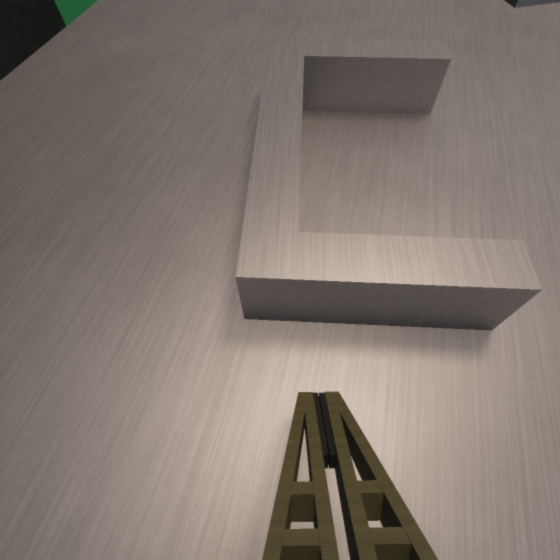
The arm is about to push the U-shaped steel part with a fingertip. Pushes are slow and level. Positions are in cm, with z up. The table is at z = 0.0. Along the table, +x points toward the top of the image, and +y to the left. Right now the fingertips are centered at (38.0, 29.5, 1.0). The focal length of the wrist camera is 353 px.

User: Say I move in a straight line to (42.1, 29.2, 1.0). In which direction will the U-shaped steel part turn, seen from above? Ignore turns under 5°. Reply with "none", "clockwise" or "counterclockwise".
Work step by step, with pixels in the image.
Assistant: The push goes from (318, 398) to (321, 272).
In the image, it goes mostly up.
The center of mass is at (329, 156). Projected to the push's height, it's at (328, 161).
The push's line passes through the center of mass.
Pushing up, through the center of mass, slides it with almost no turn.
Answer: none

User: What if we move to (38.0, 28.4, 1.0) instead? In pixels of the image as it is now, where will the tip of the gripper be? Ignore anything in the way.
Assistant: (359, 398)
